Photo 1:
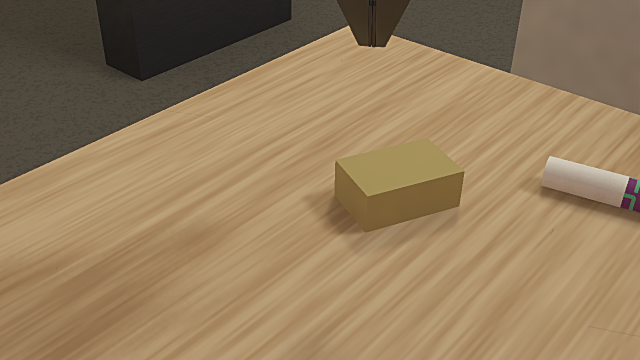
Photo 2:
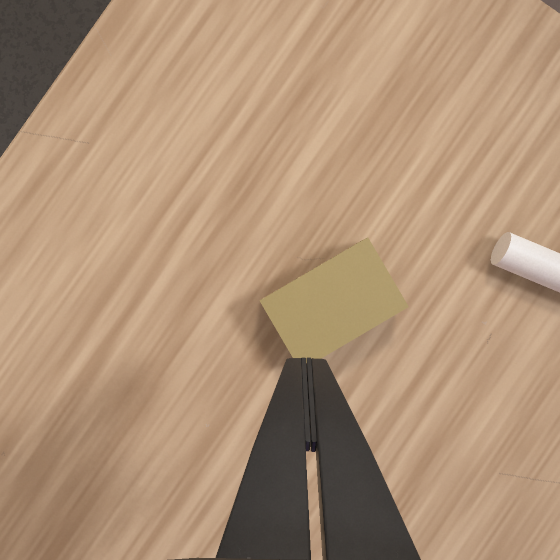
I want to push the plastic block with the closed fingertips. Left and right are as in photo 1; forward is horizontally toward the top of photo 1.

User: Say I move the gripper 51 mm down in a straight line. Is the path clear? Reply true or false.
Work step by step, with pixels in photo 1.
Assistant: Path of the gripper's tip: (372, 43) to (366, 145)
Height above the table: 92 mm to 41 mm
Nothing is in the way.
Answer: true
